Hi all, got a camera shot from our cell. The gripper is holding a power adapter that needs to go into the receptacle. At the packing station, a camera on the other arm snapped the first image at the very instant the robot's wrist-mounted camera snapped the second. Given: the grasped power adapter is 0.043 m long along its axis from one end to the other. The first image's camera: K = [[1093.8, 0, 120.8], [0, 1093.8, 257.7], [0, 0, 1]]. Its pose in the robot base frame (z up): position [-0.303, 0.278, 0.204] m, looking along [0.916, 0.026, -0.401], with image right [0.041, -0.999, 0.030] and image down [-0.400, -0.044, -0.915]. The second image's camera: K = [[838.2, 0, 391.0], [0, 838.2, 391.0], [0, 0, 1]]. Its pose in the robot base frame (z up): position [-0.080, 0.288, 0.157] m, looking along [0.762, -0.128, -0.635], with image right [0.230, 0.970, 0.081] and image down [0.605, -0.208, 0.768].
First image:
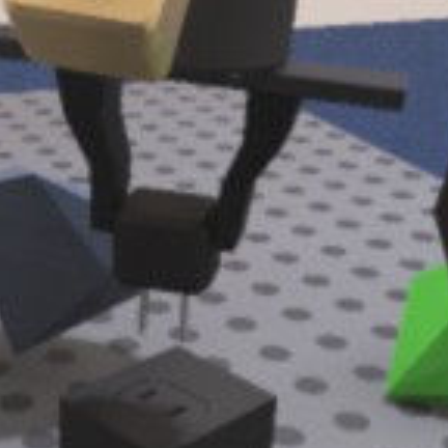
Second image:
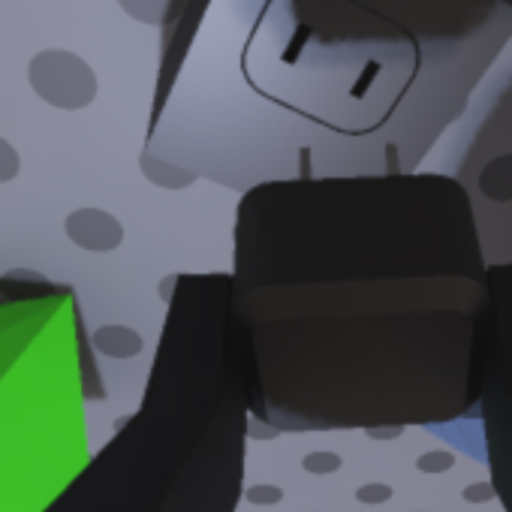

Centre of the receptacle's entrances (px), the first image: (162, 402)
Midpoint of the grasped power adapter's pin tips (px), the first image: (163, 332)
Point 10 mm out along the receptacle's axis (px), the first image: (163, 374)
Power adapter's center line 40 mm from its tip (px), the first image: (169, 210)
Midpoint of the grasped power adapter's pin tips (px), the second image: (348, 161)
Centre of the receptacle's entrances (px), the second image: (331, 62)
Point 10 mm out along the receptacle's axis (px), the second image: (333, 95)
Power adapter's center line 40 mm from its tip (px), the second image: (364, 359)
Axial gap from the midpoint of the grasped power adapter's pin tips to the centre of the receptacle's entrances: 22.2 mm
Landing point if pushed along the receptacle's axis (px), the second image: (342, 82)
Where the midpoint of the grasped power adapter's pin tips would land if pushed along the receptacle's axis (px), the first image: (160, 395)

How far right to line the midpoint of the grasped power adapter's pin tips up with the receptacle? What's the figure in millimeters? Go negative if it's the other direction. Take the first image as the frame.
+0.8

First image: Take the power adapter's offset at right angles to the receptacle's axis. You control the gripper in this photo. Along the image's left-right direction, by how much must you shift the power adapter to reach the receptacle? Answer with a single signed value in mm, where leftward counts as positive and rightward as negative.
-0.8 mm

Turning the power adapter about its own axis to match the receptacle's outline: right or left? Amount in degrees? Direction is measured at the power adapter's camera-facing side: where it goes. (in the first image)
Left, 31 degrees

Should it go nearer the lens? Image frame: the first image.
Yes

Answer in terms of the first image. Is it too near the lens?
No

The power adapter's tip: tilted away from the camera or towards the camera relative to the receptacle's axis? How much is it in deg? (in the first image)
0 degrees
